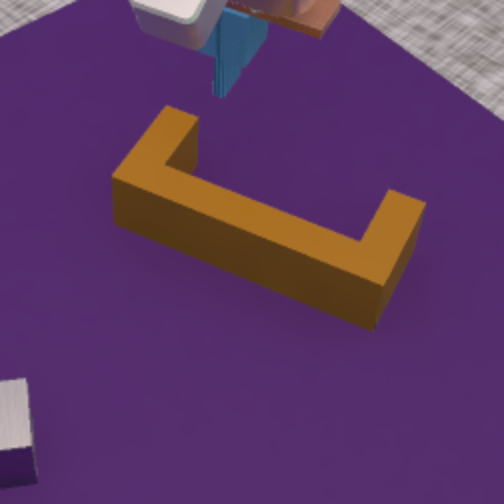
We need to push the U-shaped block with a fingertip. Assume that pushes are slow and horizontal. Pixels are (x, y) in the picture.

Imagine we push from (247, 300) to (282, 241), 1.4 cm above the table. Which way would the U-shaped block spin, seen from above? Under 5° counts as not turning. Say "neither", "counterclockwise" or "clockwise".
counterclockwise
